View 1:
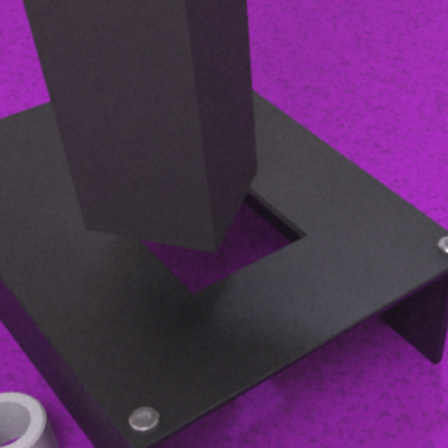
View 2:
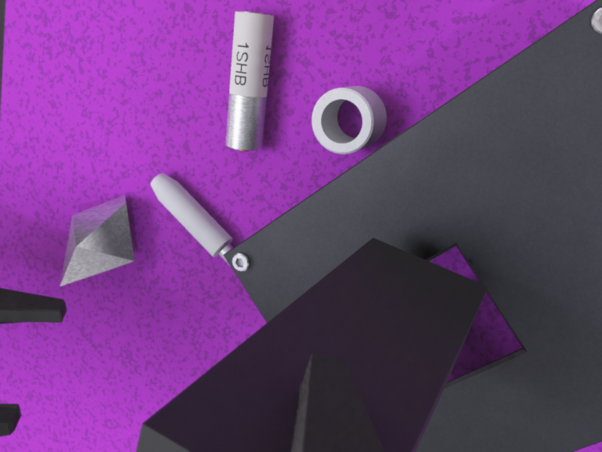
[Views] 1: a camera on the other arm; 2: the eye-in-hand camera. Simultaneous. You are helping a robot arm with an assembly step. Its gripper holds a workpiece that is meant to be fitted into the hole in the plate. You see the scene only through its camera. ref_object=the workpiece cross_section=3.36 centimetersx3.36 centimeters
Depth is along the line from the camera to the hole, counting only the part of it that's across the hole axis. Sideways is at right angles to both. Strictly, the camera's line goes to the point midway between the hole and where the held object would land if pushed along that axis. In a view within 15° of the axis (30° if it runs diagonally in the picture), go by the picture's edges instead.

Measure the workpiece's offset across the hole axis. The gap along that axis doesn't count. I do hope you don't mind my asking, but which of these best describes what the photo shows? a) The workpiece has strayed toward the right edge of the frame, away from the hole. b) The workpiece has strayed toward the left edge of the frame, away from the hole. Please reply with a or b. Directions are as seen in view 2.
b
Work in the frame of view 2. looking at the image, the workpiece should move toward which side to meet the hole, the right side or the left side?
the right side
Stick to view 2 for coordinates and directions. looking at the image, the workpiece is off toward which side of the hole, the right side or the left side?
the left side
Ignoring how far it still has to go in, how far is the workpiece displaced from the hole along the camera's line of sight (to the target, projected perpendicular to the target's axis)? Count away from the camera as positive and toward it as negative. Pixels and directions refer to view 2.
-5 mm
